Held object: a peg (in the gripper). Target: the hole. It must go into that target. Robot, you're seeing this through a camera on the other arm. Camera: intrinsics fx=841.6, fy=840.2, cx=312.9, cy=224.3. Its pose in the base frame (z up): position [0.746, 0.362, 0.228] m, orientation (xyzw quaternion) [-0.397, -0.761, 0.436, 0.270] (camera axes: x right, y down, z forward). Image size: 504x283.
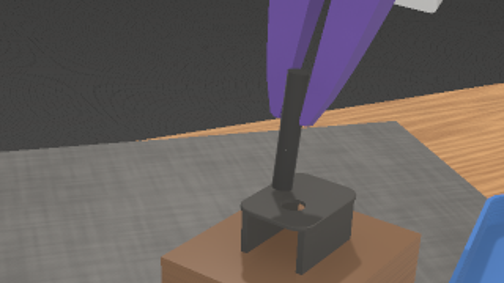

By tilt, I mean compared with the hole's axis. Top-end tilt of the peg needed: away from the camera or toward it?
The top end needs tilting 3° toward the camera.
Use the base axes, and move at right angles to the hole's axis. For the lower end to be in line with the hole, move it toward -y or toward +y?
+y
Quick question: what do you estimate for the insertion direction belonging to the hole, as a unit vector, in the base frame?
[0.00, 0.00, -1.00]
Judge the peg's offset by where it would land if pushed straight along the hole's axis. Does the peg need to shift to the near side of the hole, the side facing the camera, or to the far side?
near
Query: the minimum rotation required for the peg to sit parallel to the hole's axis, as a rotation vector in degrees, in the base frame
[3, 5, 0]
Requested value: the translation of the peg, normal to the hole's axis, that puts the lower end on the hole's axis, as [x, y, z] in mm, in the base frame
[7.1, 10.4, 0.0]
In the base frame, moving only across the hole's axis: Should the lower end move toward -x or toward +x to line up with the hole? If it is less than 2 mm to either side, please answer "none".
+x
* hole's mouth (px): [293, 204]
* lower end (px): [282, 186]
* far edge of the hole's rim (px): [293, 199]
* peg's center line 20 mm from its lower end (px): [288, 141]
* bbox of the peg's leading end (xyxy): [271, 182, 292, 191]
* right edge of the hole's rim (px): [305, 205]
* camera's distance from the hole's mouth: 34.0 cm
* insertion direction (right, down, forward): [-0.06, 0.88, 0.47]
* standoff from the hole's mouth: 2 mm
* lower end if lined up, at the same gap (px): [293, 200]
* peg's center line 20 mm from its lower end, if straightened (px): [284, 142]
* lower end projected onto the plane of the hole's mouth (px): [281, 191]
